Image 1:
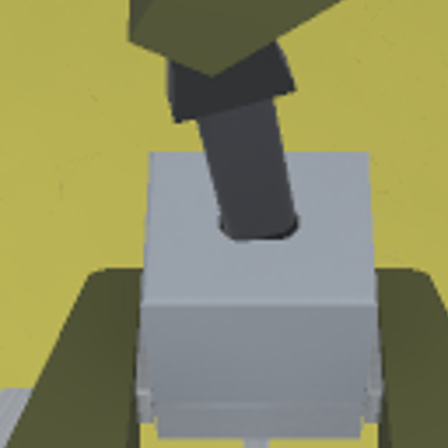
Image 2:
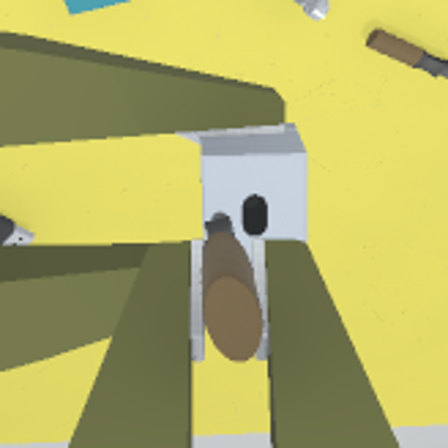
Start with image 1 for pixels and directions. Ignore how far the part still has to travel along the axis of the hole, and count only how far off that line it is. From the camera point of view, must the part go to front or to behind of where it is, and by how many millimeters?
To behind, 5.4 mm
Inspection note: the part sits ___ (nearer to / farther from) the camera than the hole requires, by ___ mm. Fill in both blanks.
Nearer to, 5.4 mm
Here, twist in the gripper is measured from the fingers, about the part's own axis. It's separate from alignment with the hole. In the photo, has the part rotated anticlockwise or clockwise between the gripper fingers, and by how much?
It has rotated 13° anticlockwise between the fingers.
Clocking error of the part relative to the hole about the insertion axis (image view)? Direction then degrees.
CCW 13 deg
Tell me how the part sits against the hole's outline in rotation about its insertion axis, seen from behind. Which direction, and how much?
Counterclockwise, 13 degrees
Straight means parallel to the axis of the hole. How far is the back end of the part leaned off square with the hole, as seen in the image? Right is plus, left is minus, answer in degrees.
-8°
